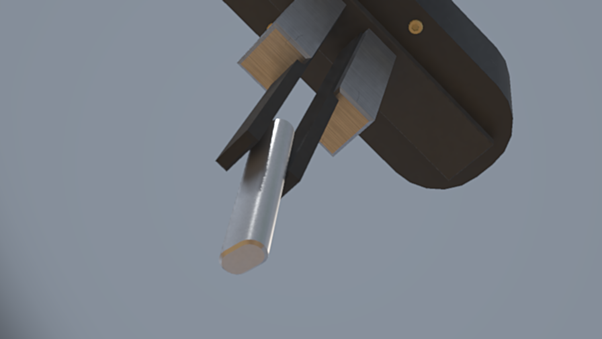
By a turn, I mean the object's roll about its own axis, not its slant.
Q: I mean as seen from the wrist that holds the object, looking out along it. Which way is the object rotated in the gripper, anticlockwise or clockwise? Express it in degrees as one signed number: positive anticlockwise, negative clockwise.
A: 10.1
